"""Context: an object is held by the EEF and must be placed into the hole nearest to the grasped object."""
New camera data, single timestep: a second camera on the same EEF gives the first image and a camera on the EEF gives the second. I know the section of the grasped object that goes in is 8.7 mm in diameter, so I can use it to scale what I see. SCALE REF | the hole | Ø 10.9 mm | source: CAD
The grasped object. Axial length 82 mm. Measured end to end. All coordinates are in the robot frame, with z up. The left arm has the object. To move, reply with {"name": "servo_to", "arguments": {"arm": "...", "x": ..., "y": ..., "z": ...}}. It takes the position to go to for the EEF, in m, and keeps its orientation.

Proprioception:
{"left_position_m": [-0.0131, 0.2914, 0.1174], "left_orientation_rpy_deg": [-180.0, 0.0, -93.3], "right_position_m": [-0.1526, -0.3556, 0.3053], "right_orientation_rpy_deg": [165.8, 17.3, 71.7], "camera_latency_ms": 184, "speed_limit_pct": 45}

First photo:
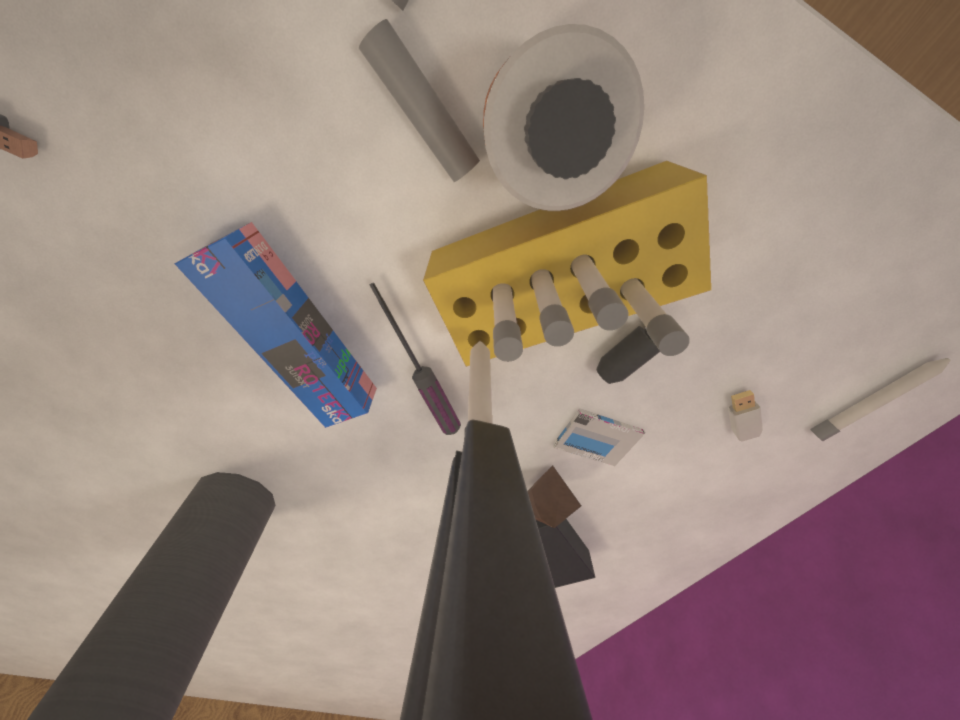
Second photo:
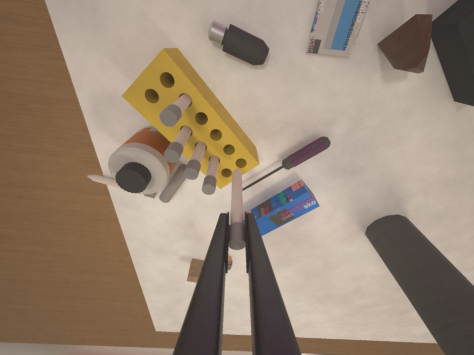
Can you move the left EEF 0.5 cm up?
{"name": "servo_to", "arguments": {"arm": "left", "x": -0.0131, "y": 0.2914, "z": 0.1224}}
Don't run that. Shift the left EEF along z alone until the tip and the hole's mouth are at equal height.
{"name": "servo_to", "arguments": {"arm": "left", "x": -0.0131, "y": 0.2914, "z": 0.1074}}
